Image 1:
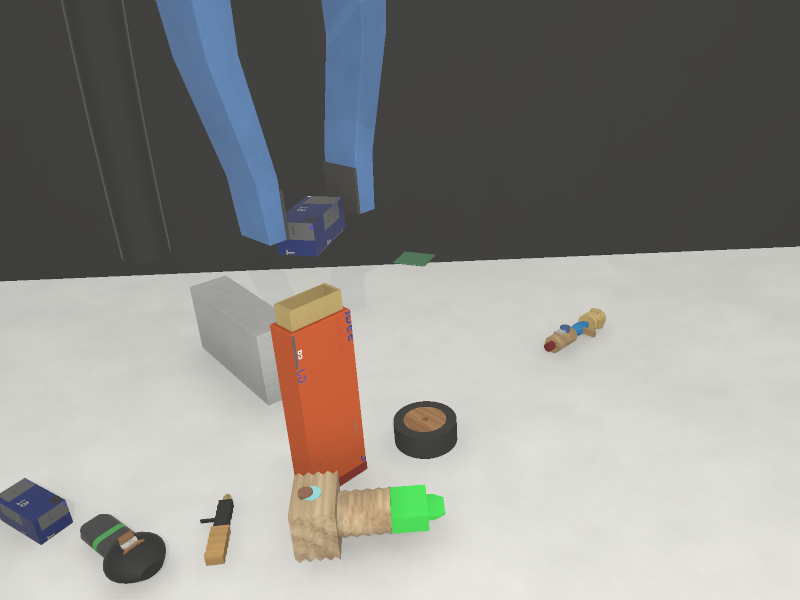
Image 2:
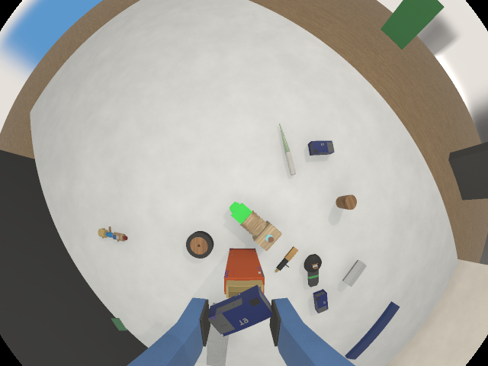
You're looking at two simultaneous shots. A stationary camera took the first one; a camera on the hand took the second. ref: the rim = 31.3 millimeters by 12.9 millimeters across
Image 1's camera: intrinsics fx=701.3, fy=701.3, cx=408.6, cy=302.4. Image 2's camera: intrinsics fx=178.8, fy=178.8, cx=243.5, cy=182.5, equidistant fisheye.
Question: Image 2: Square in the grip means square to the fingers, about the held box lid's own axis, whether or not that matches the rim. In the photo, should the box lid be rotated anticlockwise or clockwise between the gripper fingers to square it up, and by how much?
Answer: It should be rotated 30° clockwise between the fingers.

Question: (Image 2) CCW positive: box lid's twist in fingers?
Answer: +30°

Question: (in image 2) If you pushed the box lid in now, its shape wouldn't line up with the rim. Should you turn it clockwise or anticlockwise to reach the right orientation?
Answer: Turn it clockwise.

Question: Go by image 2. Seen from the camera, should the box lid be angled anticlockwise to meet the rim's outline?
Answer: No

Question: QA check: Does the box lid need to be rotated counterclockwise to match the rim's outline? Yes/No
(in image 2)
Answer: No

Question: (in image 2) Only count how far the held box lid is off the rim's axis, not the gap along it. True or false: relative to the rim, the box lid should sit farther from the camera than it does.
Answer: True

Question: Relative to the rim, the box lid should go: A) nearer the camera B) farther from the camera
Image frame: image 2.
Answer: B

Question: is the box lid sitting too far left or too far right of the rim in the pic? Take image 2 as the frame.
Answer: too far left

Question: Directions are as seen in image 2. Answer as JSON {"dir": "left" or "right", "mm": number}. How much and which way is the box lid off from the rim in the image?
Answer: {"dir": "left", "mm": 4}
